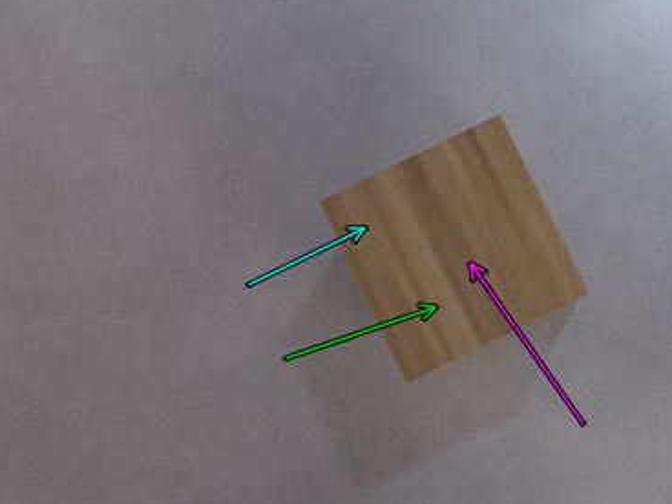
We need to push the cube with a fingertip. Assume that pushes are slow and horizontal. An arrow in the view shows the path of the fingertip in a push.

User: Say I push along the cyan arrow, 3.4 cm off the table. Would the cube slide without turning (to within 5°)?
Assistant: No.
